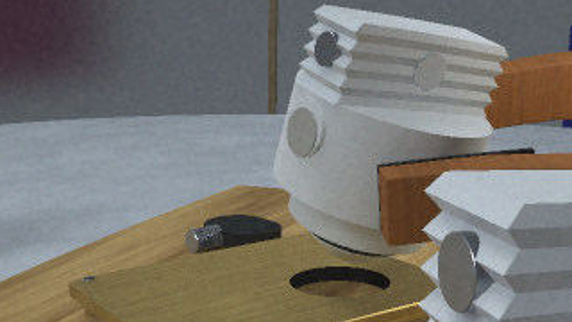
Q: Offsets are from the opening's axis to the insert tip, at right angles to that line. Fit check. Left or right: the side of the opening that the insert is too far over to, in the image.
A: Right
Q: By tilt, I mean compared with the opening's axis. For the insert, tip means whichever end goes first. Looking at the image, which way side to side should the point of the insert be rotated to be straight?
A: Right
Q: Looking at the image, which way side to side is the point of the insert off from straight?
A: Left
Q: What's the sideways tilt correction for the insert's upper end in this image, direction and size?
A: Left, 14°
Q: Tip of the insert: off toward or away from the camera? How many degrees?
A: Away, 9°
